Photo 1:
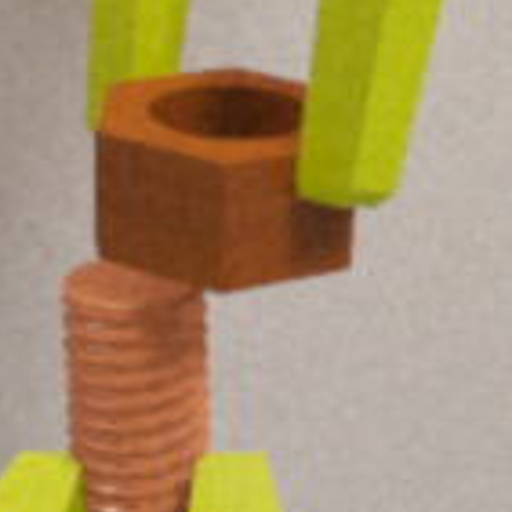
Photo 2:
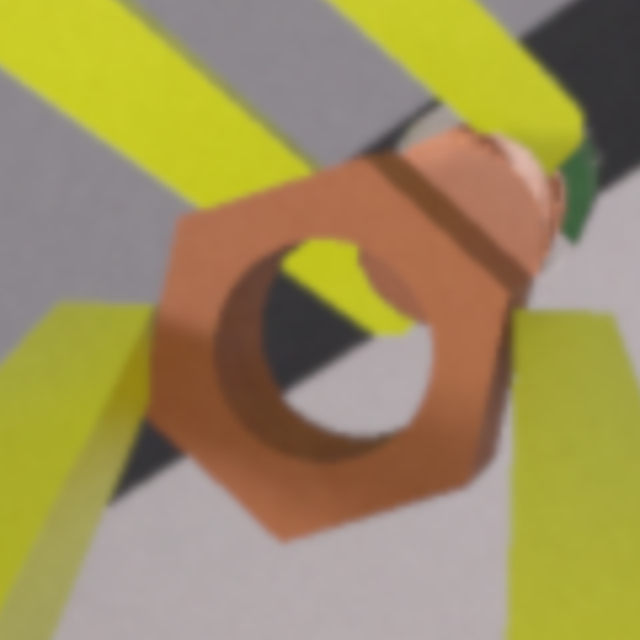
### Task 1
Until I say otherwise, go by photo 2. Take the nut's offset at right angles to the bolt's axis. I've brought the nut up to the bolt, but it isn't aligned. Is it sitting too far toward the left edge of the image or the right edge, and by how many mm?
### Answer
The left edge, 5.0 mm

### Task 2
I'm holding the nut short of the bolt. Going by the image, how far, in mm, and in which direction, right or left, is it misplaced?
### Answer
5.0 mm, left

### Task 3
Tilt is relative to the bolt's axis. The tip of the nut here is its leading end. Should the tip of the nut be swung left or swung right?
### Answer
It should be swung left.

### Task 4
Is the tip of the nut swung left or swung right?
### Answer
It's swung right.

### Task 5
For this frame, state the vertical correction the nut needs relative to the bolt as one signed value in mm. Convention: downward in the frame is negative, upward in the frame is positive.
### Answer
+5.4 mm

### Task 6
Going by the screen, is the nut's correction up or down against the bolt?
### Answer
The correction is up on the screen.

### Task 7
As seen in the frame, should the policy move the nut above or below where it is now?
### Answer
Above
